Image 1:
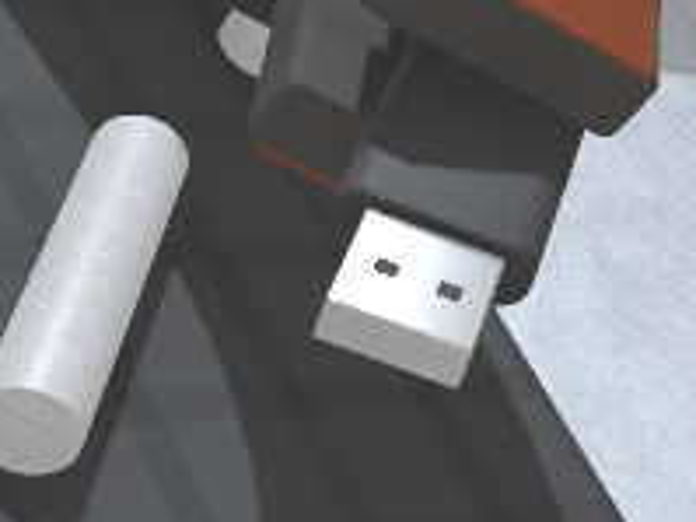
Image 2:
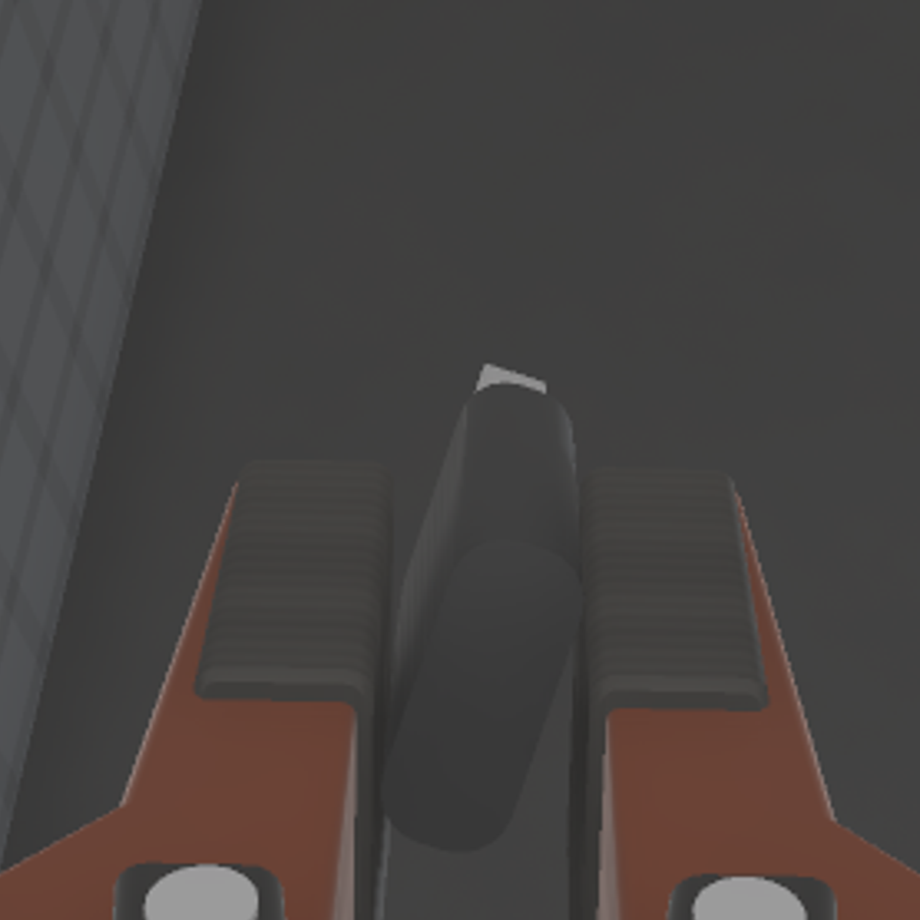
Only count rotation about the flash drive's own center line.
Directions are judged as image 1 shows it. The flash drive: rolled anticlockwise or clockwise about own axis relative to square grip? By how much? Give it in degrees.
Anticlockwise, 17°
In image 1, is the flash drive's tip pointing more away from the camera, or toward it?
Toward
